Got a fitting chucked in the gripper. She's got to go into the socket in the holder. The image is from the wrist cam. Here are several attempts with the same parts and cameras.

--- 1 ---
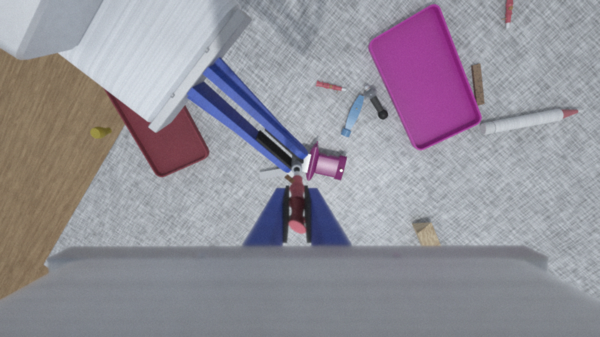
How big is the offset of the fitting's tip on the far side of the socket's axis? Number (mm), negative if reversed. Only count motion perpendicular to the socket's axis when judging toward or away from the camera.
-6.6
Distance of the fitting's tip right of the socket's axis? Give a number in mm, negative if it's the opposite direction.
0.2
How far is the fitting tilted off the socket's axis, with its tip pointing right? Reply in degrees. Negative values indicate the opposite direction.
0
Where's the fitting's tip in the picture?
[297, 173]
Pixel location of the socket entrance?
[296, 169]
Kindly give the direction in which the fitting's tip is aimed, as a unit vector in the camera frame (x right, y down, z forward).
[0.00, -0.48, 0.88]

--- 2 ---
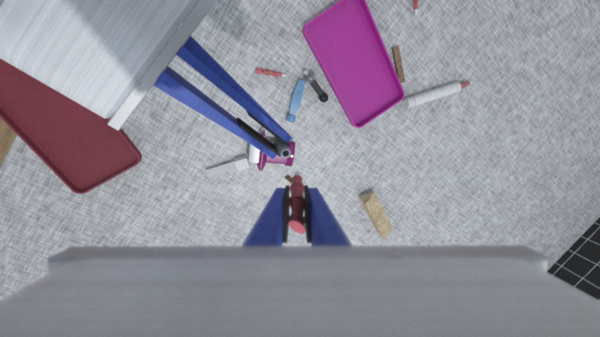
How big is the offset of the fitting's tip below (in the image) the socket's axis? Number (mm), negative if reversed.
4.3
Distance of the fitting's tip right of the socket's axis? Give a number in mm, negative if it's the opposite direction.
1.0
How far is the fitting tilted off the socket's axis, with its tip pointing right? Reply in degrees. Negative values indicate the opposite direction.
18
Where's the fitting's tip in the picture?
[297, 173]
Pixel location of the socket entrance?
[285, 153]
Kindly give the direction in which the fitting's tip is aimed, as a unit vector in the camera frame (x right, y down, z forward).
[0.00, -0.48, 0.88]

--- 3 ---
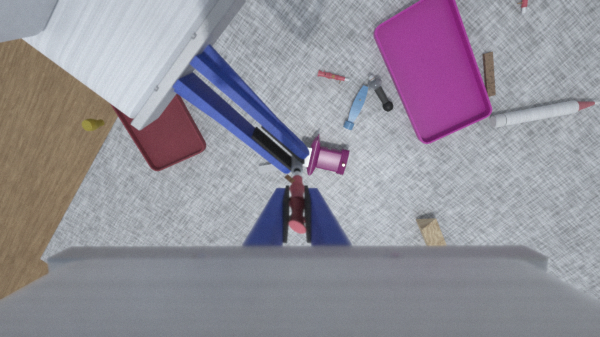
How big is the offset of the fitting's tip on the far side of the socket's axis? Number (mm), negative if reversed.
0.0
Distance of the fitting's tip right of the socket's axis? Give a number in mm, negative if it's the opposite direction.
0.0
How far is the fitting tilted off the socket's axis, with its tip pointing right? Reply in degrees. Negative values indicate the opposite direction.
0
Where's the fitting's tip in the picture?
[297, 173]
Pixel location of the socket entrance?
[297, 171]
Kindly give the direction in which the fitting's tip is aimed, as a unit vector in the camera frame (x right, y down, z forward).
[0.00, -0.48, 0.88]

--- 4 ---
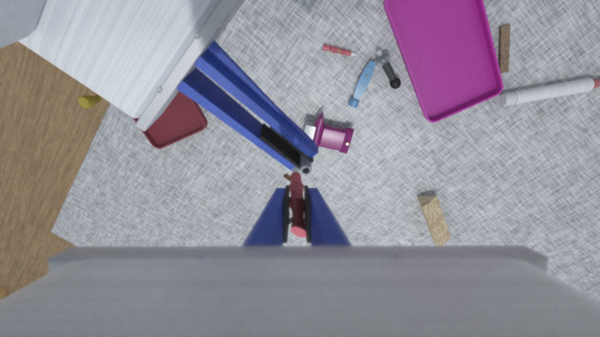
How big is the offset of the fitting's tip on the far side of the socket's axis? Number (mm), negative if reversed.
-2.7
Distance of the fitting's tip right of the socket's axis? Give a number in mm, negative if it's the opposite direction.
-6.3
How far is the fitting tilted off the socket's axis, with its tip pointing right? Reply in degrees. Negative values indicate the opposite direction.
-2
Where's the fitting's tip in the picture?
[295, 169]
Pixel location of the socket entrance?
[306, 170]
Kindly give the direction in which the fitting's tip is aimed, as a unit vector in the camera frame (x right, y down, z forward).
[-0.04, -0.59, 0.81]

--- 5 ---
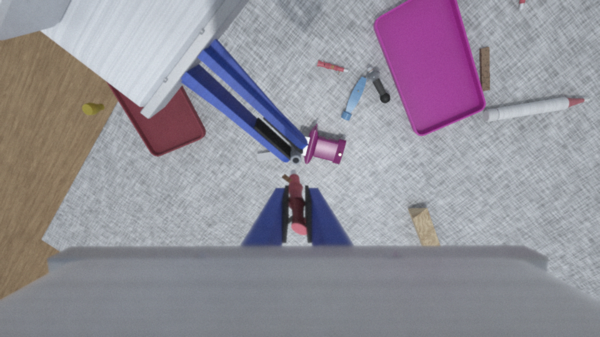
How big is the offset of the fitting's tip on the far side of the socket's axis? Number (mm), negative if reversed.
-1.5
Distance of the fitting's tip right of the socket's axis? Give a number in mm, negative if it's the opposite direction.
-1.5
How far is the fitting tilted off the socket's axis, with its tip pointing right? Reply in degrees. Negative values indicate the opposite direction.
-4
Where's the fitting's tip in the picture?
[293, 172]
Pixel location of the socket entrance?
[295, 160]
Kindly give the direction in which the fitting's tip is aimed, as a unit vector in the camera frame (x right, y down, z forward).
[-0.07, -0.52, 0.85]

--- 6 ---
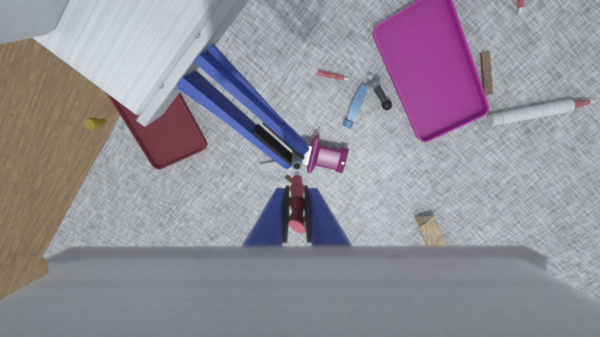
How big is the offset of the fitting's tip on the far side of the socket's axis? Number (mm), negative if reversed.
0.1
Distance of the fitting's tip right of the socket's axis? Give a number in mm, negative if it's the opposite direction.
0.0
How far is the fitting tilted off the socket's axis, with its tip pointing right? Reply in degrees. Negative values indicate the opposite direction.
0
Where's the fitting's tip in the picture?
[297, 173]
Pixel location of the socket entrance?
[297, 166]
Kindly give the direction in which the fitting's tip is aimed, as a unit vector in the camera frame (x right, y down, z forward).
[0.00, -0.48, 0.88]

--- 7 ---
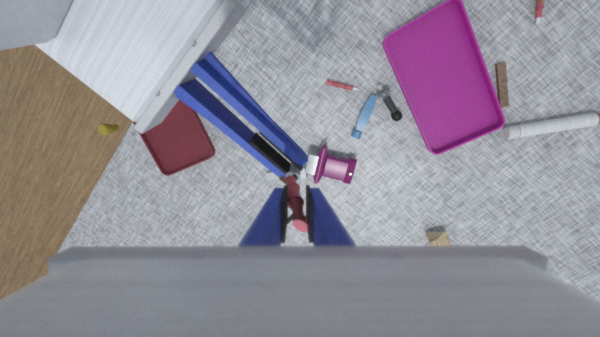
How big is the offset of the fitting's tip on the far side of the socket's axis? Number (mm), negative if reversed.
-2.3
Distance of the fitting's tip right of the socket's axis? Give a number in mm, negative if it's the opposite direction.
-3.2
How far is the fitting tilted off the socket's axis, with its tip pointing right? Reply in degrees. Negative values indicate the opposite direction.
-11
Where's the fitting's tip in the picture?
[289, 174]
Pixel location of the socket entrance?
[294, 177]
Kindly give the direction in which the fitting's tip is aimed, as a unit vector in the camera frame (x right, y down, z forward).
[-0.13, -0.46, 0.88]

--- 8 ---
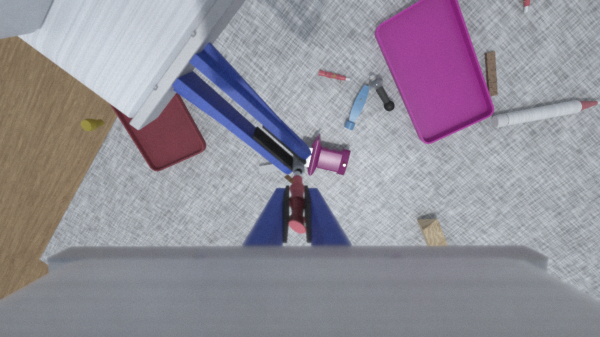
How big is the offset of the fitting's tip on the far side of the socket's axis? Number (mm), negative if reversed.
1.0
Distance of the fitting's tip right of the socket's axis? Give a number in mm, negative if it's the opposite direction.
-0.9
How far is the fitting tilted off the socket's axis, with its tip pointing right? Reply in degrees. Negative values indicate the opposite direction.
0
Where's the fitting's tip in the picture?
[297, 173]
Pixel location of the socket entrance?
[298, 171]
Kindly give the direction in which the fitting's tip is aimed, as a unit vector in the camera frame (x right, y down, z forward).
[0.00, -0.48, 0.88]
